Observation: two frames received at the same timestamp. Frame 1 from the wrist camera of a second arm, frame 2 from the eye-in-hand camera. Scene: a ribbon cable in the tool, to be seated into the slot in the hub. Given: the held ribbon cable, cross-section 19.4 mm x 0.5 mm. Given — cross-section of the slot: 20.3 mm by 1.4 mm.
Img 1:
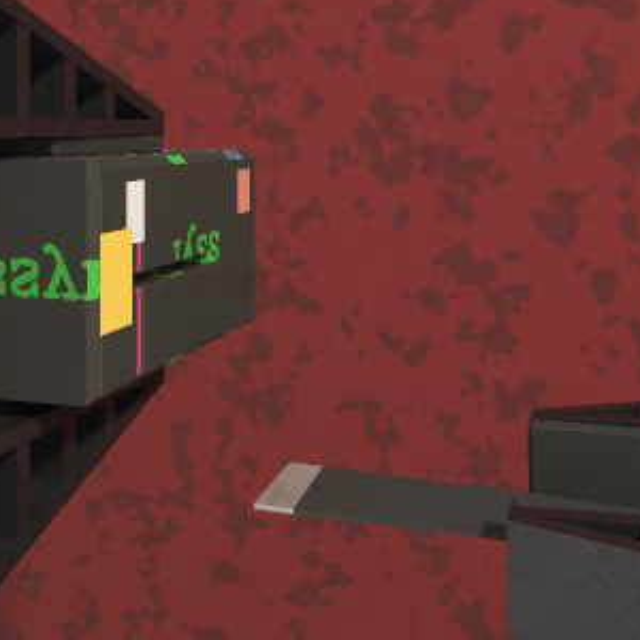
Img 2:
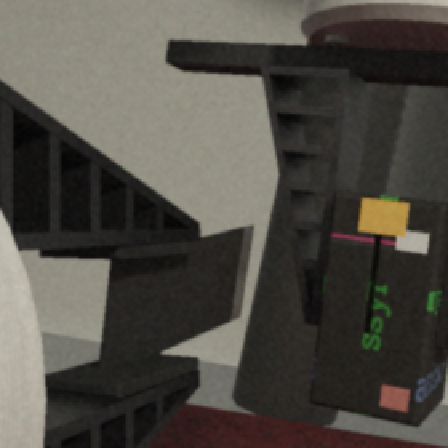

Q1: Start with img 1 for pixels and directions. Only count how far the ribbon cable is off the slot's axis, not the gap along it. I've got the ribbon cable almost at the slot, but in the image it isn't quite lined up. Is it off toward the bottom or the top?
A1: bottom

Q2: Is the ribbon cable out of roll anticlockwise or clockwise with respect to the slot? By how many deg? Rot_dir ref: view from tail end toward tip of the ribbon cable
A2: 6.2 deg clockwise

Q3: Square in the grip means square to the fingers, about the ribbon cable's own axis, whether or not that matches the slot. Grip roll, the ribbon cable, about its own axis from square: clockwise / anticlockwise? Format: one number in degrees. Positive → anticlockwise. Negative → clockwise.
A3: -13.1

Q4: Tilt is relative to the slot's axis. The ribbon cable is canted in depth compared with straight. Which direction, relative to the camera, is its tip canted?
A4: Toward the camera

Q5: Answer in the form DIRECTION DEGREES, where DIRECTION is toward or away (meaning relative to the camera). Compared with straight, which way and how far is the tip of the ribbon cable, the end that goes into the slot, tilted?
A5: toward 7.6
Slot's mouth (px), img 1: (175, 269)
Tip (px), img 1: (273, 483)
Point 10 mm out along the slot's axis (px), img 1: (259, 273)
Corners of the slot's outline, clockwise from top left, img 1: (134, 275), (210, 252), (210, 264), (134, 289)
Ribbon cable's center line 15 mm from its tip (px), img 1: (411, 501)
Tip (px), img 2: (246, 271)
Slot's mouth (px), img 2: (371, 285)
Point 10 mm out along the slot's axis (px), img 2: (356, 289)
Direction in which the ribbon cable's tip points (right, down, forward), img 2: [0.44, -0.14, 0.89]
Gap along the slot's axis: 11.6 mm
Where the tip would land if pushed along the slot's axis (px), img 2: (269, 268)
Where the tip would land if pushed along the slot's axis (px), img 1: (174, 473)
